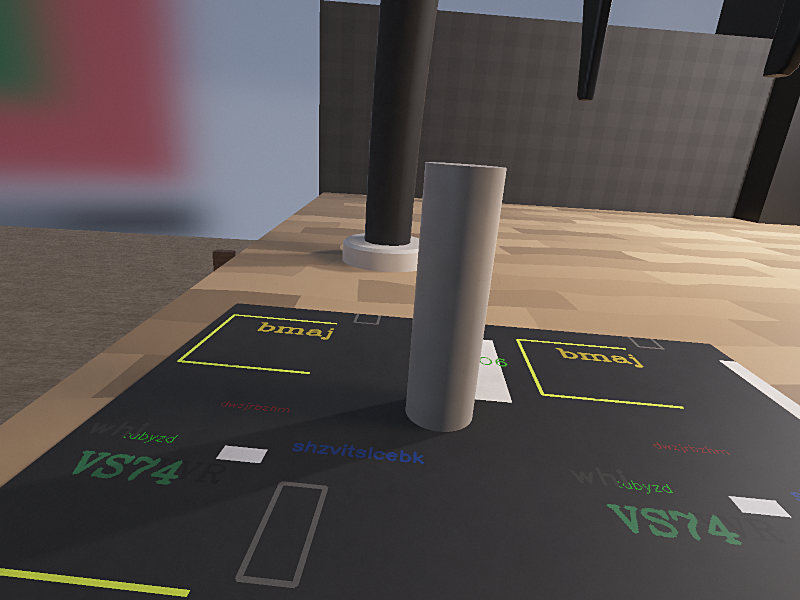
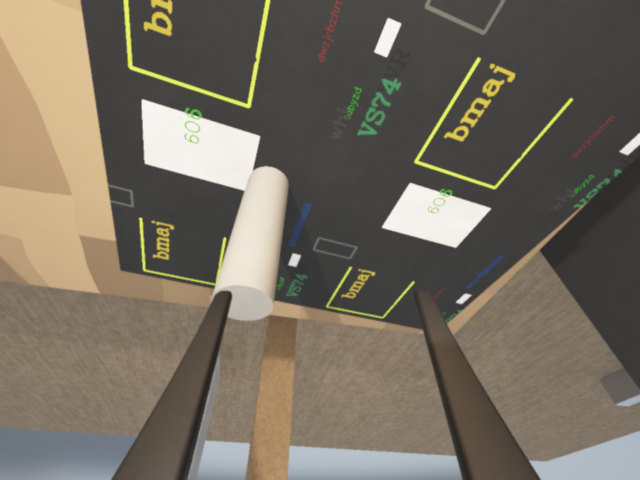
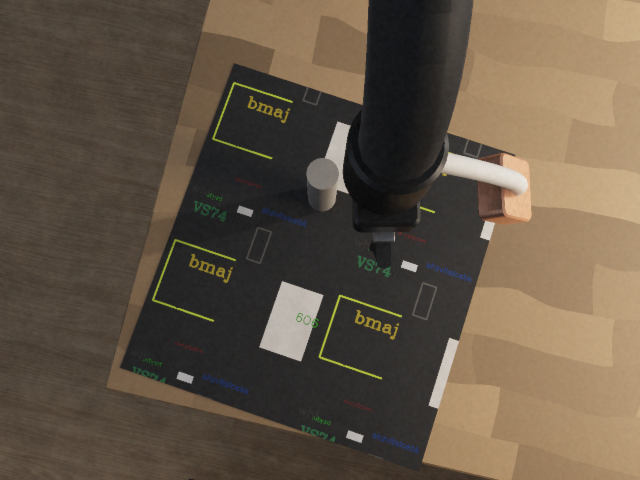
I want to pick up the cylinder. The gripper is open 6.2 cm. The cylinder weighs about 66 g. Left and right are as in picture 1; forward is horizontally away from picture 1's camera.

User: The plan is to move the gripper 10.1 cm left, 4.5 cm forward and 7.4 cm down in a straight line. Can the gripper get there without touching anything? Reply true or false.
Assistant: true
